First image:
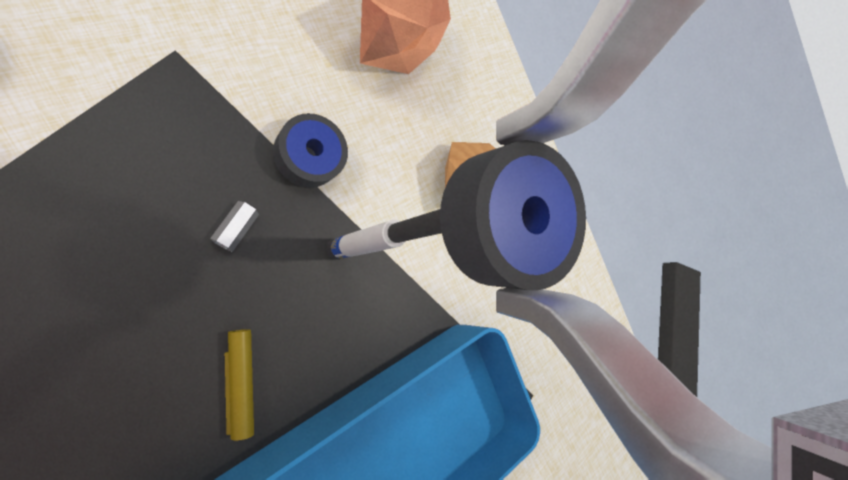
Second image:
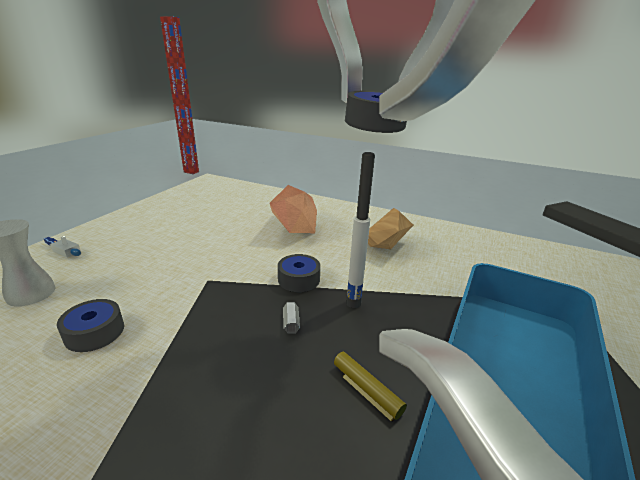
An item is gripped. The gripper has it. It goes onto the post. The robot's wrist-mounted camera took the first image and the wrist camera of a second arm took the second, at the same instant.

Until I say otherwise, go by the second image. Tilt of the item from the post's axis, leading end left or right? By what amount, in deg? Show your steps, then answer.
Leading end at [374, 124]
10 mm back along its center line: [377, 109]
If it were straight, that would be at [376, 108]
The difference has a component of 0.8 px right
At about 1.52 px/mm, that's 0.8 / 1.52 = 0.5 mm
Its back end leans asin(0.5 / 10) = 3° that way, so its leading end points left
So: 3° left
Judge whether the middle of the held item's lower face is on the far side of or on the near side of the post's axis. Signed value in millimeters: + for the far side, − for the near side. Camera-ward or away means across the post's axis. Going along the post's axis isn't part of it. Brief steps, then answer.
The second image: leading end at [374, 124], post at [368, 153]
The first image: leading end at [494, 219], post at [459, 216]
Let g be the gap along the axis, d the offset away from the second image's camera, and s the offset to the right in the second image
s ≈ 2.1 mm
In the second image it looks 19.1 mm out along the axis: 0.97 g + 0.25 d = 19.1
In the first image it looks 10.2 mm out along the axis: 0.59 g + 0.71 d + 0.38 s = 10.2
Solving: g = 20.7 mm, d = -4.0 mm
So: -4.0
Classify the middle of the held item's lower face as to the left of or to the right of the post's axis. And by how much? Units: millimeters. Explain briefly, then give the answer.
Leading end at [374, 124], post at [368, 153]
Gap along the axis ≈ 20.7 mm
Pushed straight on, it lands at [371, 154]
Its miss has a component of 3.0 px right
Scale that way ≈ 1.42 px/mm
Offset = 3.0 / 1.42 = 2.1 mm
So: 2.1 mm right
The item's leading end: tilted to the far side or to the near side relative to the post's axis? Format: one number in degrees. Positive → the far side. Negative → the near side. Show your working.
If it were straight, the item would be seen about 80° from end-on
It's seen about 77° from end-on
Its back end leans 80 - 77 = 3° to the near side, so its leading end points to the far side
So: 3
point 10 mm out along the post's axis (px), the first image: [476, 211]
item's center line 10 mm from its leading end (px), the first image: [516, 217]
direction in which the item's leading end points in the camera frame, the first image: [-0.50, 0.03, 0.86]
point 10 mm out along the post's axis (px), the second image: [370, 139]
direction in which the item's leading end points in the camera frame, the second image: [-0.08, 0.84, 0.54]
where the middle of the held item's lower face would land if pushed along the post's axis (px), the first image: [456, 228]
